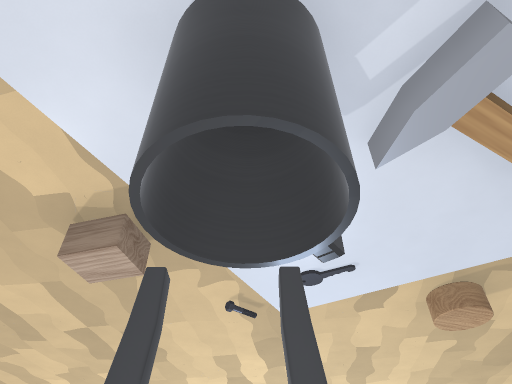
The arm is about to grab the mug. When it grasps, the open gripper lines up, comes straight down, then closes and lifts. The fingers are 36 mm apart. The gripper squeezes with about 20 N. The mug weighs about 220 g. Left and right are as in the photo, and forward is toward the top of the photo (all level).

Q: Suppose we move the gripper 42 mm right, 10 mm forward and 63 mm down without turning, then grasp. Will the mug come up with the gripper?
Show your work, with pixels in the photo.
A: Open fingertips: (288, 128) and (374, 128)
Their height above the table: 52 mm
Way in: clear.
The fingers overlap it by 45 mm from their tips.
Width at the pads: 3 mm
Once gripped, the pads press on it head-on.
Weight: about 220 g
Center of mass: (255, 120), 32 mm horizontally from the middle of where it's gripped
The pads can hold that.
Answer: Yes.
